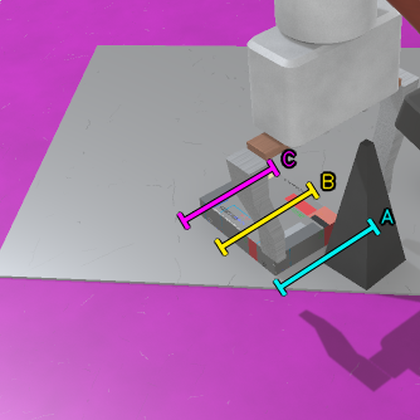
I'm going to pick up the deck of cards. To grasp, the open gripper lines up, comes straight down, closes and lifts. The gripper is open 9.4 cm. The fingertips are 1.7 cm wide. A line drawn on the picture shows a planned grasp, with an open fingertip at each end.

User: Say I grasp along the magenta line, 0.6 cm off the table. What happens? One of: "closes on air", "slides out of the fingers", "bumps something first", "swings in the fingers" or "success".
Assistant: success
